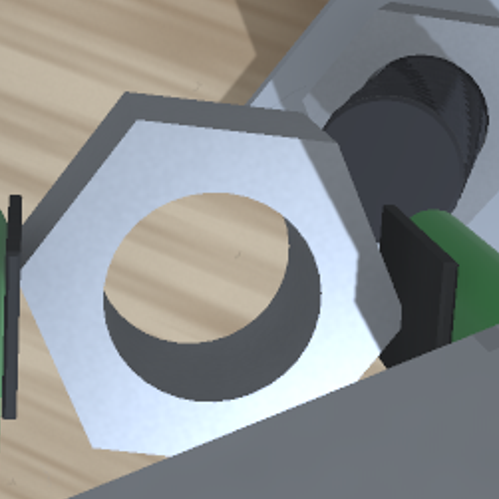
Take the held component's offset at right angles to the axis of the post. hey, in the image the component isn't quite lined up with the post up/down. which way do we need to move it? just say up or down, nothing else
up

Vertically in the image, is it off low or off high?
Low

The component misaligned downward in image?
Yes

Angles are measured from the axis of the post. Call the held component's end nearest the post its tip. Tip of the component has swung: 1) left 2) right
1

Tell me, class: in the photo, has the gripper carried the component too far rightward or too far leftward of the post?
It has carried it too far leftward.
